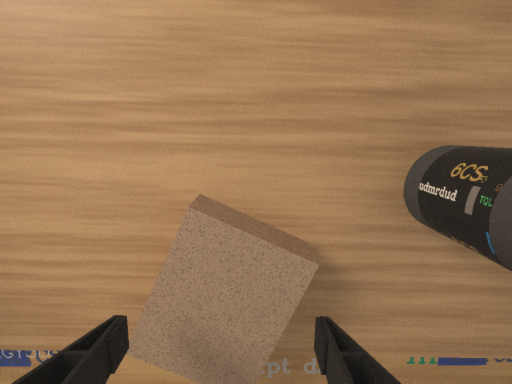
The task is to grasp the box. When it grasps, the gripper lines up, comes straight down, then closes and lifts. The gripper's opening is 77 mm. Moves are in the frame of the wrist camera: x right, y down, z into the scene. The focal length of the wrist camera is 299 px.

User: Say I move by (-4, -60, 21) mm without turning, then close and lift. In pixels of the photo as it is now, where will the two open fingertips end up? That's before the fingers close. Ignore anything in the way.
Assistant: (137, 187) and (297, 189)

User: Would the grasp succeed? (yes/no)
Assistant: no

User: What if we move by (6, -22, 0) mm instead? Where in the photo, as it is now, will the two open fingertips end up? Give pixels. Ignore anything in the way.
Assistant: (143, 277) and (328, 279)
